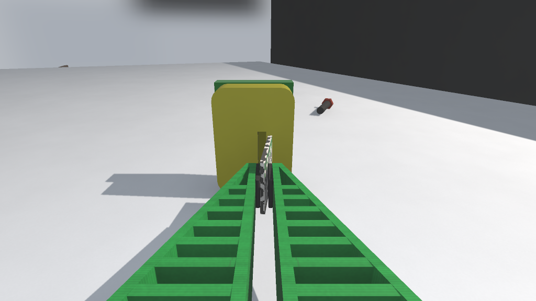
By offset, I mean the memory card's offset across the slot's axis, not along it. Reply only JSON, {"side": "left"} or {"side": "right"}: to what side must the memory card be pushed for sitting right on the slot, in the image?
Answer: {"side": "left"}

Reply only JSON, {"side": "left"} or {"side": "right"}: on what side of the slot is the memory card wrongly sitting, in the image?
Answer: {"side": "right"}

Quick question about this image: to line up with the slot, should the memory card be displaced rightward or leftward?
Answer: It should be displaced leftward.

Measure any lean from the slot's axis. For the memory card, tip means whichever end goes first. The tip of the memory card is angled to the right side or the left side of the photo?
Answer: It is angled to the right side.

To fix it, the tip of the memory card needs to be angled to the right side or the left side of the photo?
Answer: It needs to be angled to the left side.

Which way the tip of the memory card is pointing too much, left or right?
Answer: It points too much to the right.

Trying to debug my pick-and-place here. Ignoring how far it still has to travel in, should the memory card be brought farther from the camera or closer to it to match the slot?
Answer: Farther

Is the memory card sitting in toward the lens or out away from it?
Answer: in
